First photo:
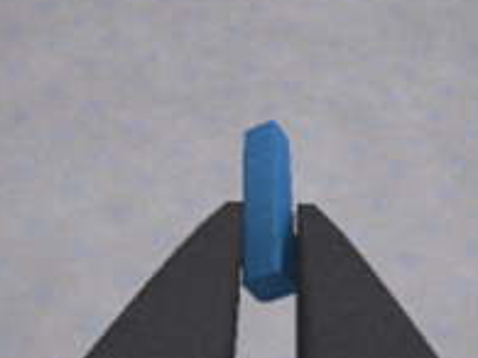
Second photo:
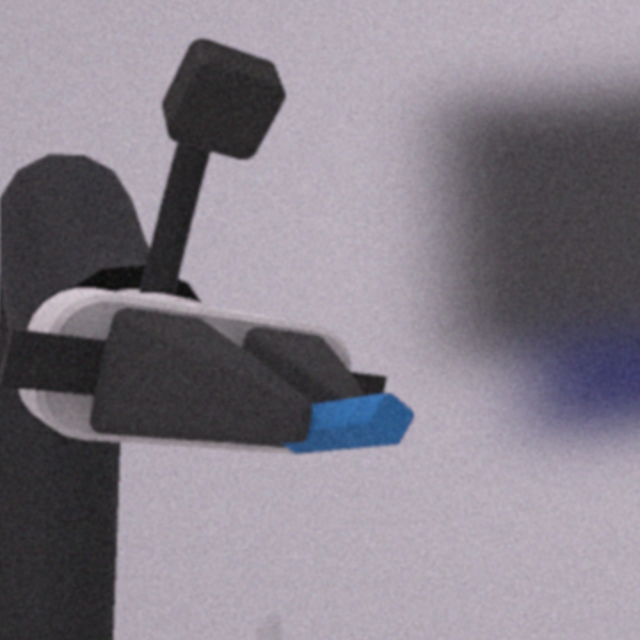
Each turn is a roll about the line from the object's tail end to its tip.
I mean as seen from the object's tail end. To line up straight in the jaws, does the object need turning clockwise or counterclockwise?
Clockwise
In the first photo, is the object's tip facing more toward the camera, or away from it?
Away
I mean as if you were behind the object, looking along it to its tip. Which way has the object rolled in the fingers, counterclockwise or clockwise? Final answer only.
Counterclockwise
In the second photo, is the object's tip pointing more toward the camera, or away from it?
Toward
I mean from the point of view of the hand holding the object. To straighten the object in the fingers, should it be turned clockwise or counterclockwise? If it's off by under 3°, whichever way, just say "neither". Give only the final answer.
Clockwise
